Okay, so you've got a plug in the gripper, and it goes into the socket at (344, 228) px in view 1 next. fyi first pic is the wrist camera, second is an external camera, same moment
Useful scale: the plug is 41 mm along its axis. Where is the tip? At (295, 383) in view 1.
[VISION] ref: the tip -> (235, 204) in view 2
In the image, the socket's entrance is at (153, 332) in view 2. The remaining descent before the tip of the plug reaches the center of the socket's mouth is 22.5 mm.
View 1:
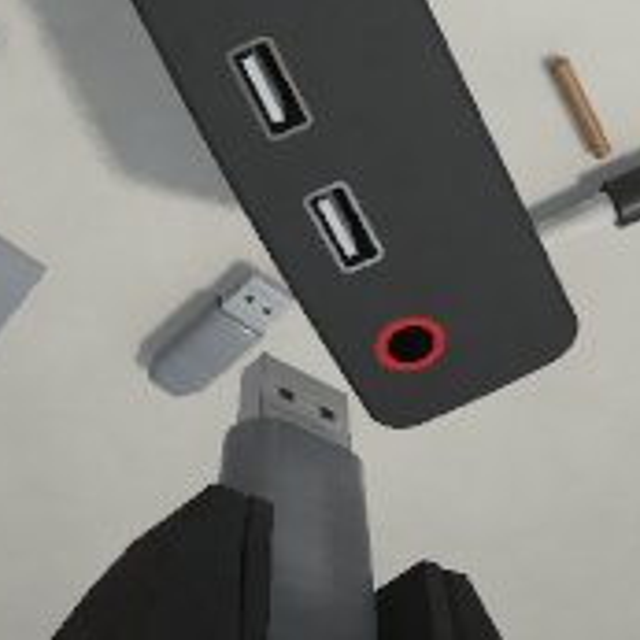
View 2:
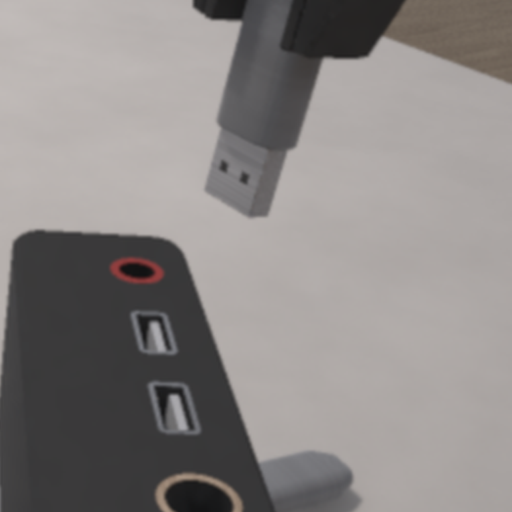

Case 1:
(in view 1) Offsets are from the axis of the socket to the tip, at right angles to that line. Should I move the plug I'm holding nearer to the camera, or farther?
I should move it nearer.

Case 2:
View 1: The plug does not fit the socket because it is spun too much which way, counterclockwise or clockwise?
counterclockwise

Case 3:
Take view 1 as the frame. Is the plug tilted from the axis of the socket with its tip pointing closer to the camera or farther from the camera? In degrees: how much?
Closer, 5.4 deg

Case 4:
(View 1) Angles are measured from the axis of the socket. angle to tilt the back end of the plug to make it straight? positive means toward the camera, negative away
+5.4°

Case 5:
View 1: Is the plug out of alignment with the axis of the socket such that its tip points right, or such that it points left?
Right

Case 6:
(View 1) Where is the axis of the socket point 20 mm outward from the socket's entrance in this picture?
(362, 301)

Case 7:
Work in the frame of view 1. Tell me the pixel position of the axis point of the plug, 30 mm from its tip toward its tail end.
(292, 584)

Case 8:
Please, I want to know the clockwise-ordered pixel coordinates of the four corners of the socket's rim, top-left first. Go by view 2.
(134, 313), (162, 315), (173, 352), (144, 350)

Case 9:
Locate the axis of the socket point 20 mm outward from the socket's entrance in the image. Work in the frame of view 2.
(171, 228)

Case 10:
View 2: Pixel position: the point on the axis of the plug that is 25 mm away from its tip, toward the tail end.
(277, 56)

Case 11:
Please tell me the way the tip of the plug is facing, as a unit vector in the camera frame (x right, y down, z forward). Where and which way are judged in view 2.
[-0.16, 0.87, 0.46]

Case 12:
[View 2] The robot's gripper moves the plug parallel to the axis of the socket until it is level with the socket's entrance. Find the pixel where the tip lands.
(212, 319)

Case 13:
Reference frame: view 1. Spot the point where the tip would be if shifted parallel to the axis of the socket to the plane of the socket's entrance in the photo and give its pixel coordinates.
(286, 291)
